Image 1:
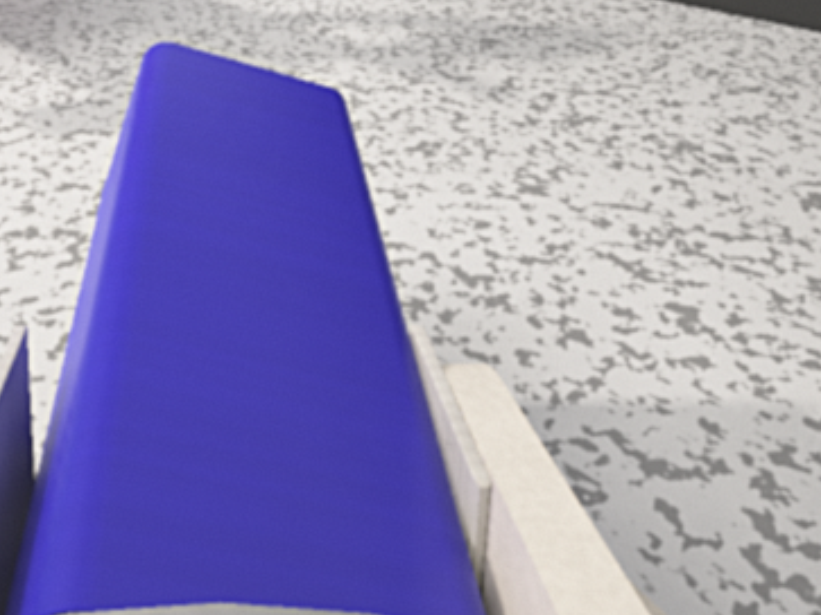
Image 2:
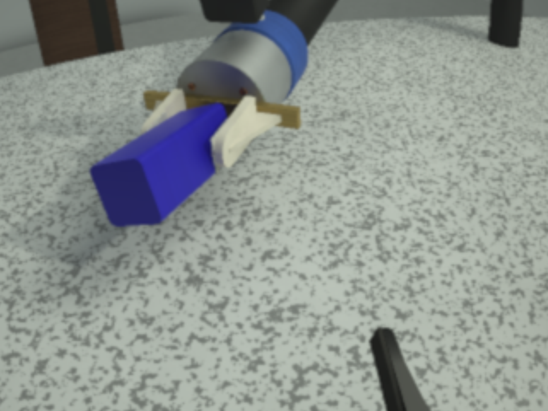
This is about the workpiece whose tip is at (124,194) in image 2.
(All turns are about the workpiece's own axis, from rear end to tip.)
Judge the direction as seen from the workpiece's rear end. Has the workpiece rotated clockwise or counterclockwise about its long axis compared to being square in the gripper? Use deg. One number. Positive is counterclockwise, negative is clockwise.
-17.2
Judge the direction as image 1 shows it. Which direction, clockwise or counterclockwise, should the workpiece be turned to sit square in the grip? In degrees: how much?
17.2° counterclockwise
